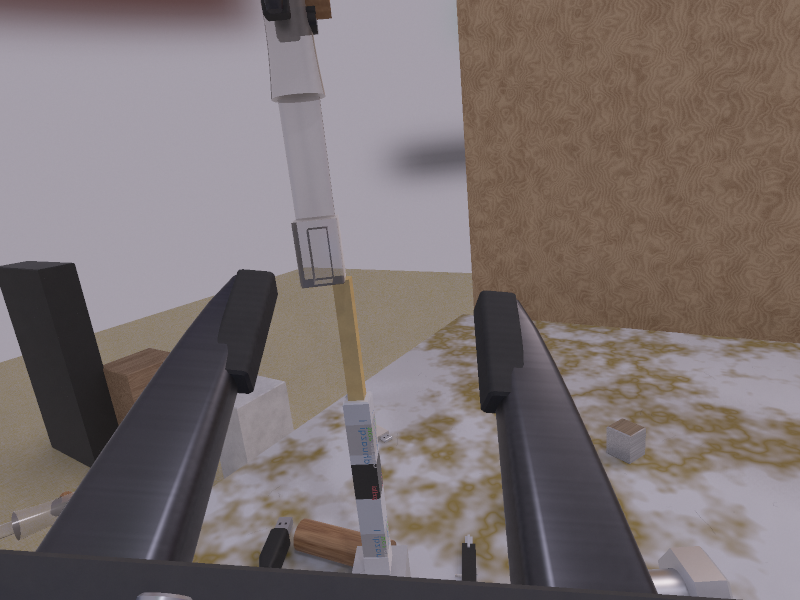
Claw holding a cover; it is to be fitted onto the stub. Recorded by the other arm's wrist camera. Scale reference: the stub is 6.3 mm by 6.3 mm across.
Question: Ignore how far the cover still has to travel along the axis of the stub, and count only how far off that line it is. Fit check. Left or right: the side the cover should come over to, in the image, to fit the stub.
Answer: Right
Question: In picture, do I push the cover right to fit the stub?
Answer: Yes
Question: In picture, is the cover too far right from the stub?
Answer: No
